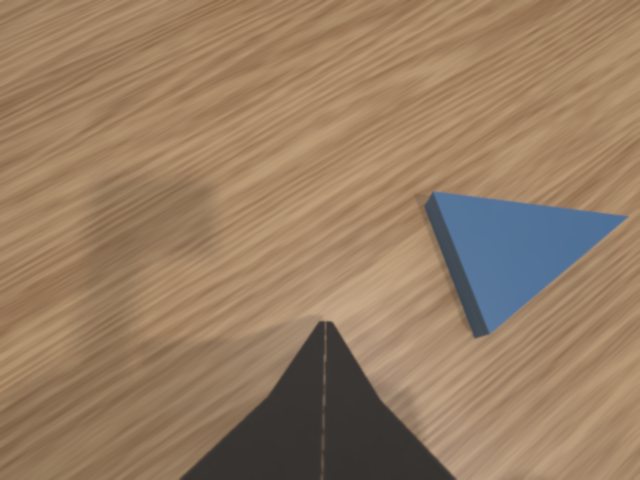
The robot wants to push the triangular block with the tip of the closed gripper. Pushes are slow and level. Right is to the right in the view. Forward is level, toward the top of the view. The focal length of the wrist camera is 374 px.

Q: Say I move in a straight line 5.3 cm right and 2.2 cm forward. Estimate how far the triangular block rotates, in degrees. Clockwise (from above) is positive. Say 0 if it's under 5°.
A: 0

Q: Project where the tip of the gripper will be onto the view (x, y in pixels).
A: (476, 262)

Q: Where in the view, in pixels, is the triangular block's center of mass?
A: (508, 249)
